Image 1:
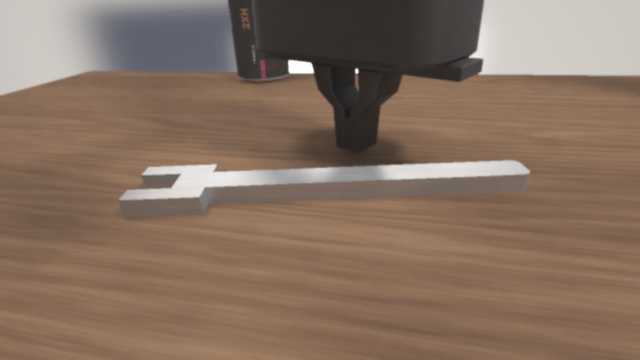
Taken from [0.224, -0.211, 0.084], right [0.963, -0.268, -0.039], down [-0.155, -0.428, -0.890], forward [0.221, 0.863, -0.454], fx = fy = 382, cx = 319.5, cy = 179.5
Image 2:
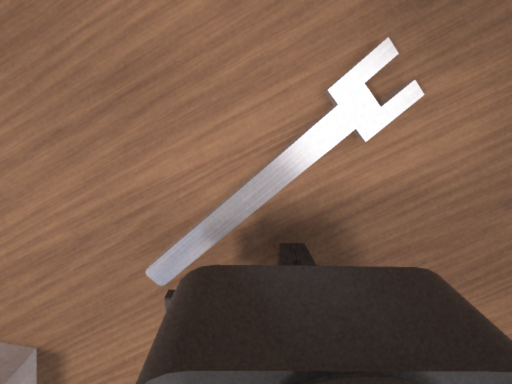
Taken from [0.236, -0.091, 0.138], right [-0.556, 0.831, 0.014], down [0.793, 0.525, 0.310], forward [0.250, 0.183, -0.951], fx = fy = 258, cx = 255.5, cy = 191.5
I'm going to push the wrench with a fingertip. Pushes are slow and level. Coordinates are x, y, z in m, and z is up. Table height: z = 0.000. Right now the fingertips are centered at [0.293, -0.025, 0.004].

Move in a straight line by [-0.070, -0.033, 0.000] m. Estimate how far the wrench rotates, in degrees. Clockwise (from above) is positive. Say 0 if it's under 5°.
-12

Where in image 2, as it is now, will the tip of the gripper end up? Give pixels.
[320, 123]

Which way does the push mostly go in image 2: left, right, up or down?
up

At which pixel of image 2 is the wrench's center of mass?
[274, 174]

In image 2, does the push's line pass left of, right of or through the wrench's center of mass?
Right of it
